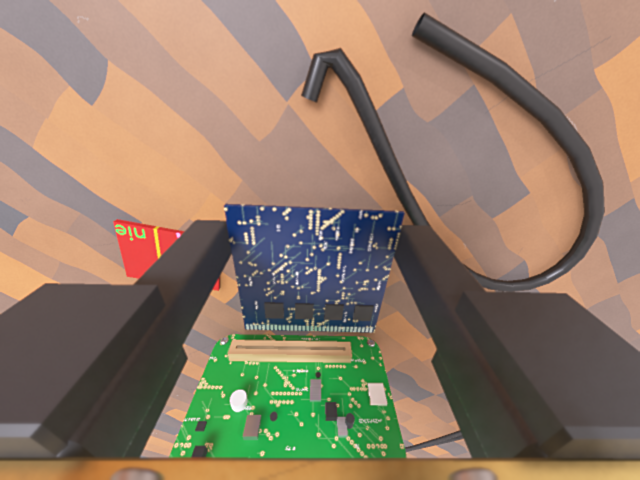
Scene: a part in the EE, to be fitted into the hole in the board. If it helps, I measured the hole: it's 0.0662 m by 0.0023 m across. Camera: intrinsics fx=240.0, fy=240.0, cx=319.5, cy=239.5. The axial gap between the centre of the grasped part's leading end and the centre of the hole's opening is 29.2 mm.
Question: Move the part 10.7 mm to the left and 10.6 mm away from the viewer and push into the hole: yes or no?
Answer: Yes. It's already straight, so go ahead.
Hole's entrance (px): (290, 347)
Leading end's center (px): (310, 329)
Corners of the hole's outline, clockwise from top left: (237, 345), (344, 346), (344, 350), (236, 348)
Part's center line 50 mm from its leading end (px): (313, 247)
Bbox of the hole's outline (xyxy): [236, 345, 344, 350]
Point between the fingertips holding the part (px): (314, 237)
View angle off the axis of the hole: 35 deg
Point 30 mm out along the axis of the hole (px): (289, 313)
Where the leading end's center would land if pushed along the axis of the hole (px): (309, 363)
